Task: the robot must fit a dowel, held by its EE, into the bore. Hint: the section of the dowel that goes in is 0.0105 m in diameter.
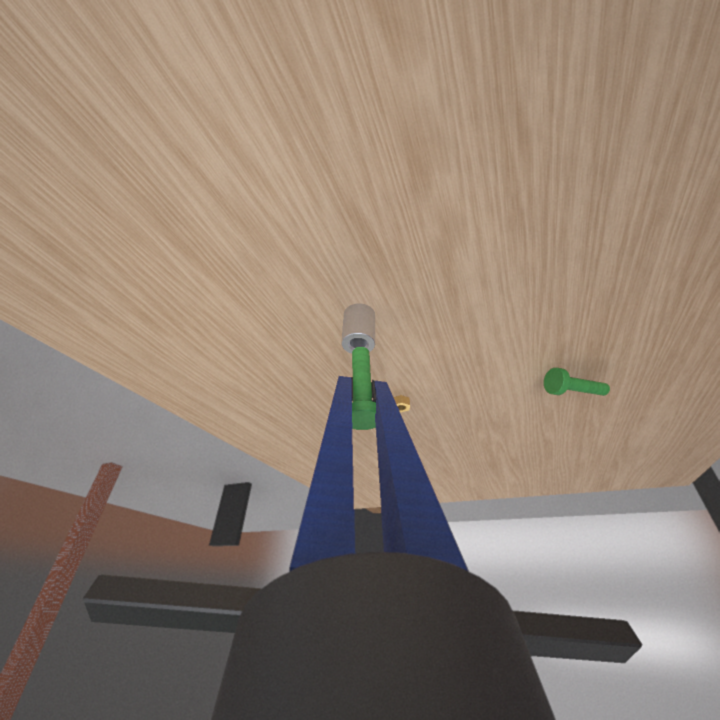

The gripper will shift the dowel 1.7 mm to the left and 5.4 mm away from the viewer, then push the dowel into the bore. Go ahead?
Not yet. Swing the dowel's tail end 3° to the left and 2° away from the viewer, pivoting on its tip. Then make that move, and slide it straight in.
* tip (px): (360, 352)
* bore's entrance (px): (358, 344)
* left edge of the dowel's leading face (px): (352, 352)
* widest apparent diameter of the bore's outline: 17 px
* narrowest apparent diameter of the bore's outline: 11 px
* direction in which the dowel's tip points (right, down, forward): [-0.01, -0.80, 0.60]
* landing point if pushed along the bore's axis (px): (361, 339)
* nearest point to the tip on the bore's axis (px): (357, 358)
